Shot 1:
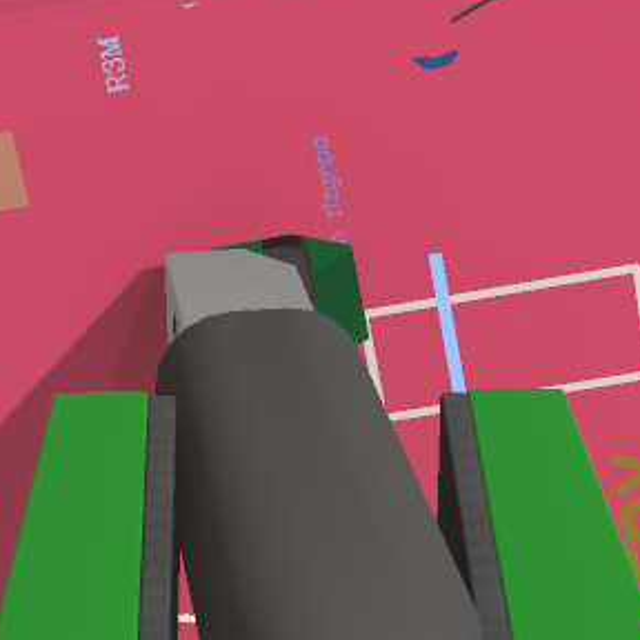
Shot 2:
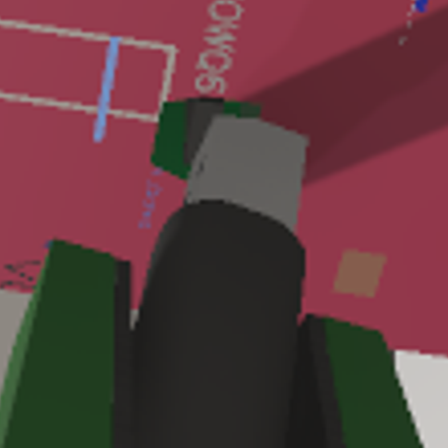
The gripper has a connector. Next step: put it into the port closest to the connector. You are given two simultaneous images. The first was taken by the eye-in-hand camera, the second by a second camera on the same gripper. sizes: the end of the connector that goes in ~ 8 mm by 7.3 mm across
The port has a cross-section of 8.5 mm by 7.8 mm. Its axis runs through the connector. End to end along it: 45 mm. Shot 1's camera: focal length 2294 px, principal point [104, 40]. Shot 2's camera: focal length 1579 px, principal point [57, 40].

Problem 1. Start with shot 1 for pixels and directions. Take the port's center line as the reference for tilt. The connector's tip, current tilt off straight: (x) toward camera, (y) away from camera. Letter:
y
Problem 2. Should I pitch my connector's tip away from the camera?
No.
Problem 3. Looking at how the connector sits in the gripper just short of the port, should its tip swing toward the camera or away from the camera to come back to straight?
Its tip should swing 4.3° toward the camera.
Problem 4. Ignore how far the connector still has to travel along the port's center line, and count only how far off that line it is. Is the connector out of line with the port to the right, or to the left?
left
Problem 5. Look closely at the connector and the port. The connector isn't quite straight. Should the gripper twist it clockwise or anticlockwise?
anticlockwise
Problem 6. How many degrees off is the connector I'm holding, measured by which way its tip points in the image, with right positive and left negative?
-6.3°
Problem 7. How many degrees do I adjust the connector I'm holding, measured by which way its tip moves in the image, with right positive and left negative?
6.3°
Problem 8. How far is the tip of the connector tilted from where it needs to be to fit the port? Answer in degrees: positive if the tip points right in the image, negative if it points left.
-6.3°
